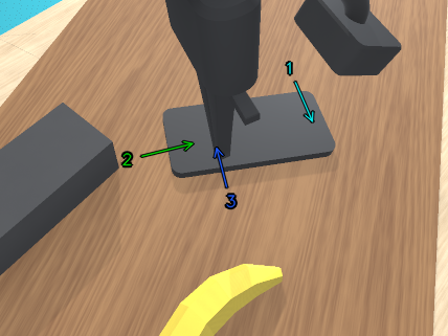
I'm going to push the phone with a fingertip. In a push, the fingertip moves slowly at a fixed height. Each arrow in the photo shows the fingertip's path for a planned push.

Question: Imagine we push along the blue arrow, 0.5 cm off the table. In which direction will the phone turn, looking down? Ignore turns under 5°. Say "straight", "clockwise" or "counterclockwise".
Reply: clockwise
